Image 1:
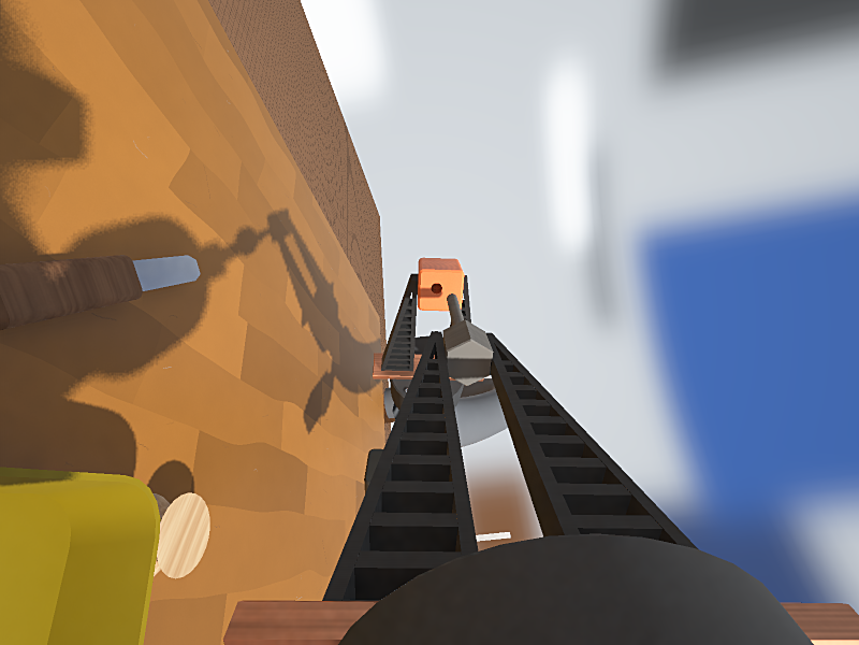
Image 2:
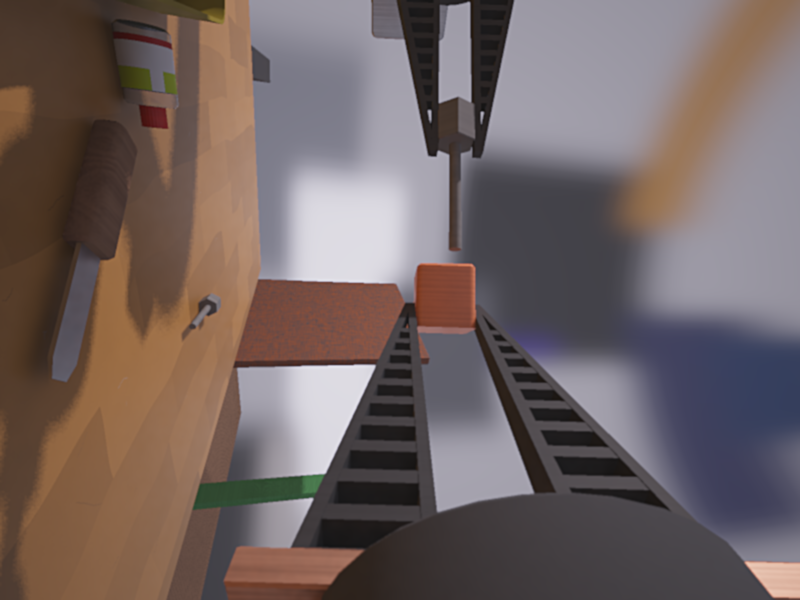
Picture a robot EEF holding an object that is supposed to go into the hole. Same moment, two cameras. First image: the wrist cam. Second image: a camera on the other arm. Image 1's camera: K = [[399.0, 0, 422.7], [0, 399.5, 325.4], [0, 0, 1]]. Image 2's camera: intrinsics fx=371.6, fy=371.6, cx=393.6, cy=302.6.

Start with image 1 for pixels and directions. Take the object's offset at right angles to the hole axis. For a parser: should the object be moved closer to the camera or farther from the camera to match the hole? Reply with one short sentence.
It should be moved closer to the camera.
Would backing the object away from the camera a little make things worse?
Yes
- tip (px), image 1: (452, 298)
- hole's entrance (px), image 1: (436, 288)
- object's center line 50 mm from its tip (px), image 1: (462, 337)
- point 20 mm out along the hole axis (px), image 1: (438, 300)
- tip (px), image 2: (455, 249)
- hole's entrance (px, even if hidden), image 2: (437, 271)
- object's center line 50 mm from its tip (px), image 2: (454, 152)
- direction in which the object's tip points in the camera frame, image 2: [-0.03, 0.98, -0.18]
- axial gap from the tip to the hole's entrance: 10.1 mm
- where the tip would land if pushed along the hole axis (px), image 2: (455, 270)
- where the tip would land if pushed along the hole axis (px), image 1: (450, 292)
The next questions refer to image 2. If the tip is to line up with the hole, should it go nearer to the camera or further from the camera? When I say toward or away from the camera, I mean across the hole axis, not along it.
further
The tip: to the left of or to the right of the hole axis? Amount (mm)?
right, 8.2 mm
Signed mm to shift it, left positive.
8.2 mm
